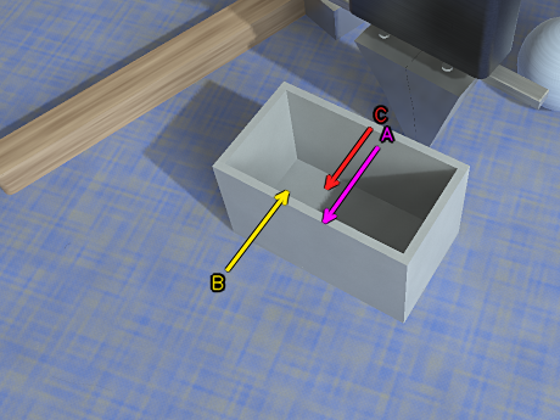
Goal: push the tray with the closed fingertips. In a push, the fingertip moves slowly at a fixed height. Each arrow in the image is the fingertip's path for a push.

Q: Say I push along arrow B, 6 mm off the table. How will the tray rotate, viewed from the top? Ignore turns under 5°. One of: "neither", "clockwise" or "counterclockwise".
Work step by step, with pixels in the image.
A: The push goes from (227, 269) to (286, 192).
In the image, it goes mostly up.
The center of mass is at (343, 206). Projected to the push's height, it's at (345, 226).
The push's line passes left of the center of mass.
Pushing up, left of the center of mass, turns it clockwise.
Answer: clockwise
